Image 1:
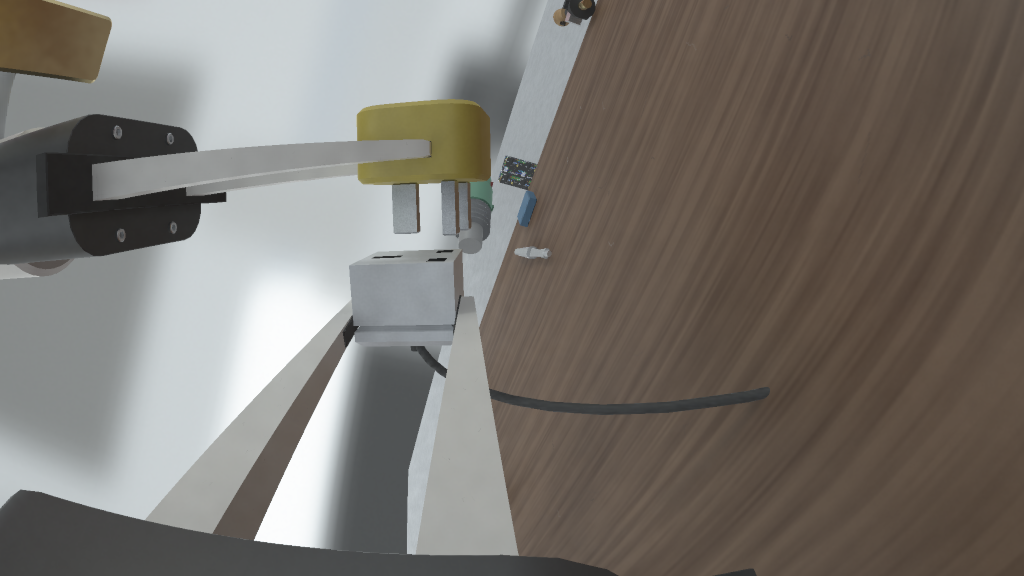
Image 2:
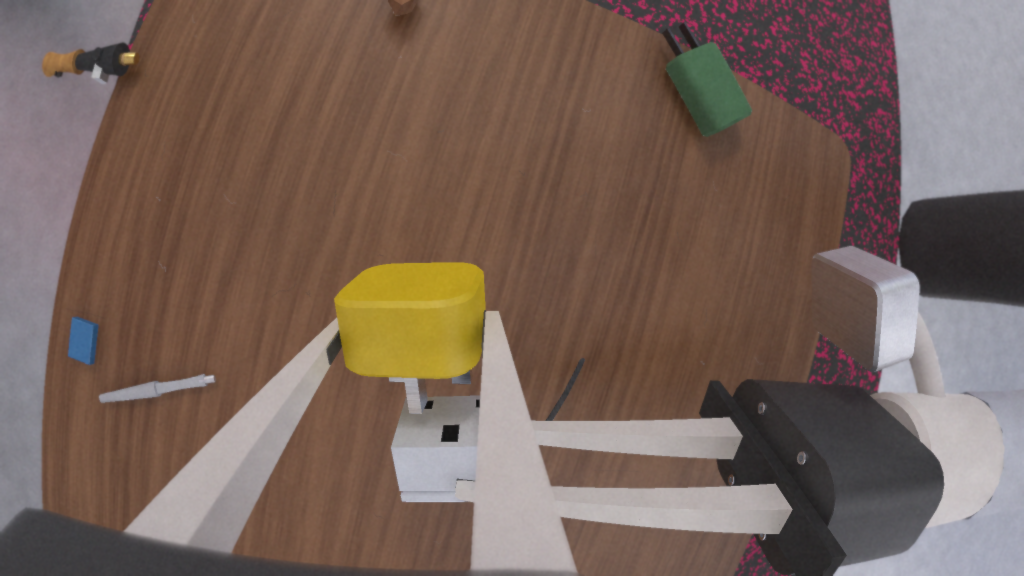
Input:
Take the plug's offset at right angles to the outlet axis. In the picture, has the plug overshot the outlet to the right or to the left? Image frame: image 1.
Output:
It has overshot to the right.

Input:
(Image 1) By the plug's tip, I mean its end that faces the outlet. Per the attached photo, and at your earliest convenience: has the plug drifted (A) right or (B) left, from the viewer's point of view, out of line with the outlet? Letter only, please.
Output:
A

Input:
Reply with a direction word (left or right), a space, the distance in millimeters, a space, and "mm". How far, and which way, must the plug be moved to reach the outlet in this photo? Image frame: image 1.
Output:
left 6.2 mm

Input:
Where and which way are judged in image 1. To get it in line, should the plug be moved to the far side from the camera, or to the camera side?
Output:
To the camera side, 8.0 mm.

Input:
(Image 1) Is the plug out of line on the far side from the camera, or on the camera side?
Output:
On the far side from the camera, 8.0 mm.

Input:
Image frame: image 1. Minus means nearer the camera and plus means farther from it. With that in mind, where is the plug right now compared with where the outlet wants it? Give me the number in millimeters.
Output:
+8.0 mm
